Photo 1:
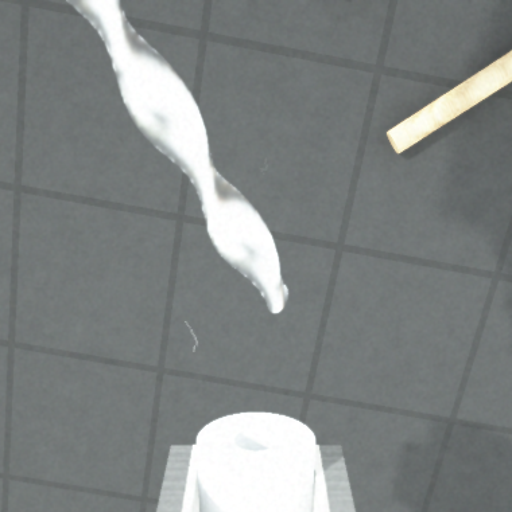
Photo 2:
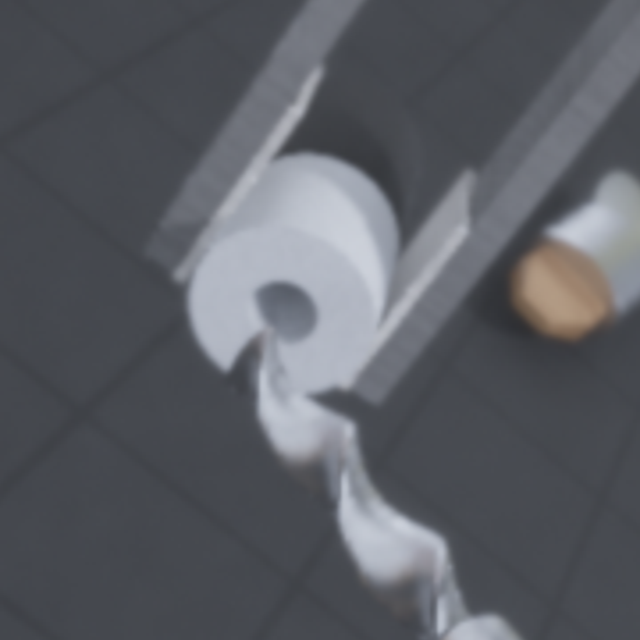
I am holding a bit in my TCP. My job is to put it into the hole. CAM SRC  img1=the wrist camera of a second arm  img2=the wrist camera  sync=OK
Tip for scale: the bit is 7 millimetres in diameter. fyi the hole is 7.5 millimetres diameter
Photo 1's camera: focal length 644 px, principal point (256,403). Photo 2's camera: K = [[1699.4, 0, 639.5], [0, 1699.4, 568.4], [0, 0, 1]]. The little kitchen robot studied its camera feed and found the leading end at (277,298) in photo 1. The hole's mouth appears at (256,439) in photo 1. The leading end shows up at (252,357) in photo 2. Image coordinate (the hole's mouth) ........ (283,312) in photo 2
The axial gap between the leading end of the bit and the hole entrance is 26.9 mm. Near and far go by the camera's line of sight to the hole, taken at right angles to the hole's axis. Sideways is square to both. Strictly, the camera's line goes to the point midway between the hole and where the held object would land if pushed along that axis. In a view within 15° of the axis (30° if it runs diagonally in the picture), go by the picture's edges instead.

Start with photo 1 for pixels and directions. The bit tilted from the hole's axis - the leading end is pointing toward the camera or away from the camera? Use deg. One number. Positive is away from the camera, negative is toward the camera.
15
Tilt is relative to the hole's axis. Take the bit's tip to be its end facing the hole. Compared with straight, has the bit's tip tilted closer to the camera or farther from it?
Farther from the camera.
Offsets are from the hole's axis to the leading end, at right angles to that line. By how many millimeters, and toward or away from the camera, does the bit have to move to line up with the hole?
8 mm away from the camera.
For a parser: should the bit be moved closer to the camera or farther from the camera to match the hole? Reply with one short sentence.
It should be moved farther from the camera.
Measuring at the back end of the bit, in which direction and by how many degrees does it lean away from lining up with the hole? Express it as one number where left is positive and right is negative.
+28°
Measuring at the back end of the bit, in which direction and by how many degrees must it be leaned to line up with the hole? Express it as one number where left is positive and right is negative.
-28°
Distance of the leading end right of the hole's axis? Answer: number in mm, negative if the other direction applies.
3
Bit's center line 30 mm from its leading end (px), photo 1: (152,91)
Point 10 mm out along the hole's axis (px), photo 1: (256,385)
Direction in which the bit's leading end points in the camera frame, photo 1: [0.48, 0.66, 0.58]
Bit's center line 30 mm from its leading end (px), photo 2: (390,543)
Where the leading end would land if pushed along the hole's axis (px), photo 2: (300,241)
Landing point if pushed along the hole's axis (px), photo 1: (275,465)
